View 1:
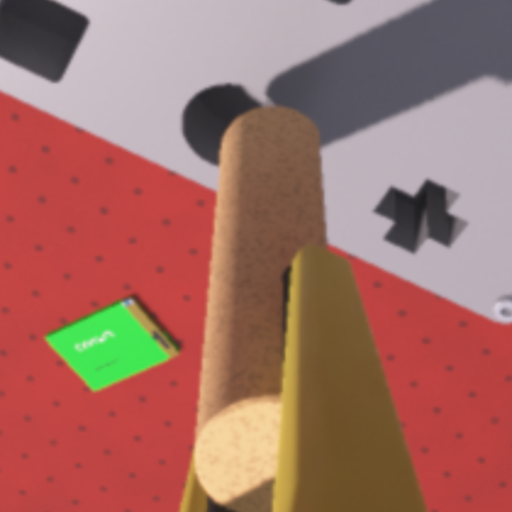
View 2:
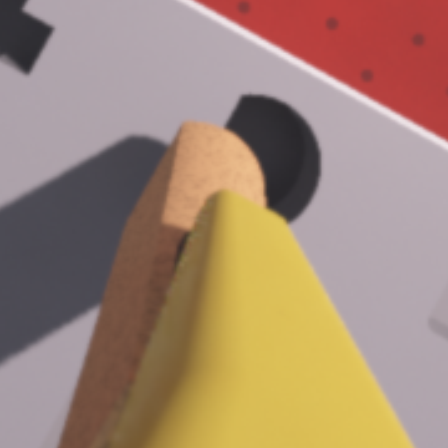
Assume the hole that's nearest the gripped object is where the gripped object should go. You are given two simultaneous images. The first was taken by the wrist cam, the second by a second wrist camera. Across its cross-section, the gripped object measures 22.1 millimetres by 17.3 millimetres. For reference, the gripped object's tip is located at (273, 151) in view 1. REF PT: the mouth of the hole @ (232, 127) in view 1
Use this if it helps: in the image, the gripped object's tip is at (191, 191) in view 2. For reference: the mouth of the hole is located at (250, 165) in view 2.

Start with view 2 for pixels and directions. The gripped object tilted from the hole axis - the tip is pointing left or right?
Right
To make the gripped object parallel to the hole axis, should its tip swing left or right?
Left
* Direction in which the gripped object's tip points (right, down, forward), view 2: [-0.01, -0.16, 0.99]
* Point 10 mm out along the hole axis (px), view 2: (257, 174)
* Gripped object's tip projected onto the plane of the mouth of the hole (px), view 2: (187, 179)
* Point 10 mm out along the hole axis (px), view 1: (226, 153)
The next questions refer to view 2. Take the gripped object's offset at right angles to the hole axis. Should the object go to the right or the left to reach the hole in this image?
The right
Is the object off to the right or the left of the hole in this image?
The left
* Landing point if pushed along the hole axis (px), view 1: (278, 120)
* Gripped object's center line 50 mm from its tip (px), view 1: (272, 291)
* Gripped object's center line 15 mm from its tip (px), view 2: (186, 221)
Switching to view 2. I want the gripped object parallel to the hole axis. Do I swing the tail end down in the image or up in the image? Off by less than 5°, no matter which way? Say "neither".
Up
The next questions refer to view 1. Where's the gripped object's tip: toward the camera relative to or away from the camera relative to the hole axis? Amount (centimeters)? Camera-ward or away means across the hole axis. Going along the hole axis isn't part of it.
Toward, 0.41 cm
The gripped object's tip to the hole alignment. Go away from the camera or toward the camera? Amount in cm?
Away, 0.41 cm
